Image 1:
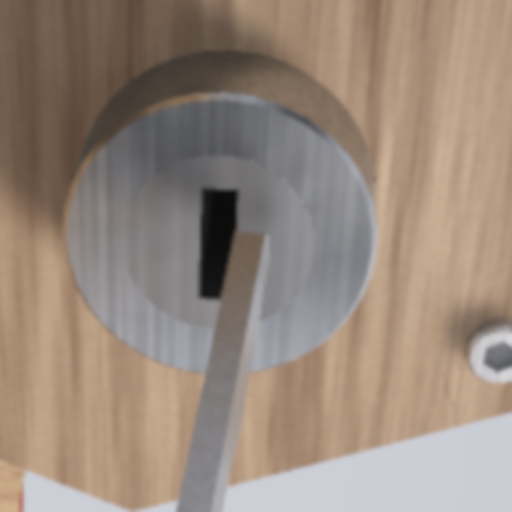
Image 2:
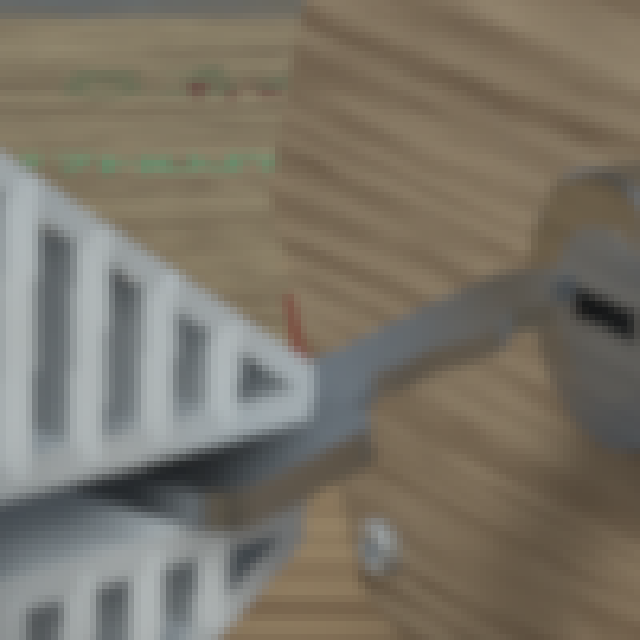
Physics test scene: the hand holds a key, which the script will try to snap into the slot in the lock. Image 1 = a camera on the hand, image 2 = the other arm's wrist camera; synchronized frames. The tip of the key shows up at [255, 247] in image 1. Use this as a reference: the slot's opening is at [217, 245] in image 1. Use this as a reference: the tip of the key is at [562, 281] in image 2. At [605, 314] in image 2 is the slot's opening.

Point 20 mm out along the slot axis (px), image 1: [199, 386]
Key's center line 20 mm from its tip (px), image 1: [212, 460]
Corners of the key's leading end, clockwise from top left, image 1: [241, 232], [270, 235], [269, 261], [240, 258]
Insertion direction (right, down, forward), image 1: [0.10, -0.58, 0.81]
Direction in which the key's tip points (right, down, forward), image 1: [0.19, -0.79, 0.58]
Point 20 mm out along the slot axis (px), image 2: [397, 355]
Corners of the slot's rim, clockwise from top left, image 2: [573, 283], [638, 312], [638, 344], [573, 315]
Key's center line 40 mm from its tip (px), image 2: [225, 449]
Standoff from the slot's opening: 3.1 mm
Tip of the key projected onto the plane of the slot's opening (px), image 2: [594, 275]
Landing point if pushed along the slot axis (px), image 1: [256, 227]
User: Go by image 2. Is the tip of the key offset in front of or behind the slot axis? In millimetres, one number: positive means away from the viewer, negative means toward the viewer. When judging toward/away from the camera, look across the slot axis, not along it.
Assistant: 0.5
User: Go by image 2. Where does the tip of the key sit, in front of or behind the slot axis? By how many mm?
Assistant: Behind, 0.5 mm
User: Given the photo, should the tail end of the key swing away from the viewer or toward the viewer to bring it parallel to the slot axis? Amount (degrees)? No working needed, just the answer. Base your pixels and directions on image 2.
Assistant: Away, 15°
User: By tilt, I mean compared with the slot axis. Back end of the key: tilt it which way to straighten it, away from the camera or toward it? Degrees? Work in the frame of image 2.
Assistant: Away from the camera, 15°
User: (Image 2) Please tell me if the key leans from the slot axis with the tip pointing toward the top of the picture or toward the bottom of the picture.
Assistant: Up
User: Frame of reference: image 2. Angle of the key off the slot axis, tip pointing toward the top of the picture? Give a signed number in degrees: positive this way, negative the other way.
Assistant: 11
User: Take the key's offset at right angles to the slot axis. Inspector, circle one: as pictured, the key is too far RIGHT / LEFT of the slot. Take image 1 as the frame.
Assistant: Right
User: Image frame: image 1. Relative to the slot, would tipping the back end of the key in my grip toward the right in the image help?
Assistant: Yes
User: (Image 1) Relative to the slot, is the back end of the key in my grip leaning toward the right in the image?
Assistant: No
